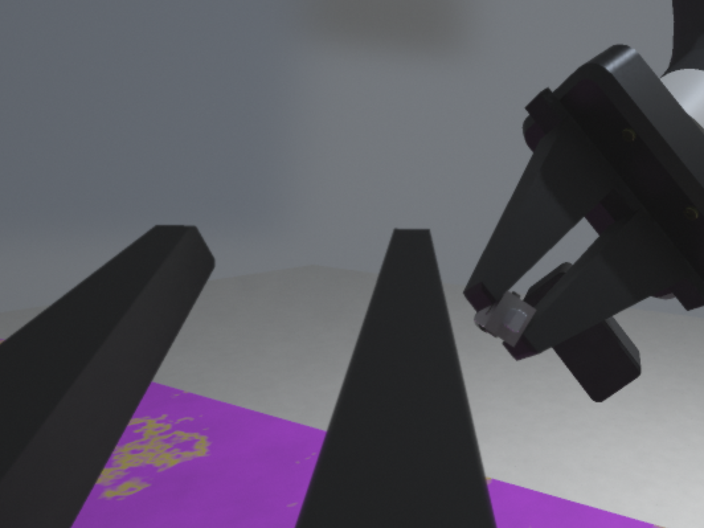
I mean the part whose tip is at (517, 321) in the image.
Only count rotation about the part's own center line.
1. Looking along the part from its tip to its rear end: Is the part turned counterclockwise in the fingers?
yes

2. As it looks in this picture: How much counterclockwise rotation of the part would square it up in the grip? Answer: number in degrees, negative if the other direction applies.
-17.2

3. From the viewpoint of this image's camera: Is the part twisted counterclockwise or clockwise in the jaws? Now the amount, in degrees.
counterclockwise, 17.2°

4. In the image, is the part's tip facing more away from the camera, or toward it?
toward
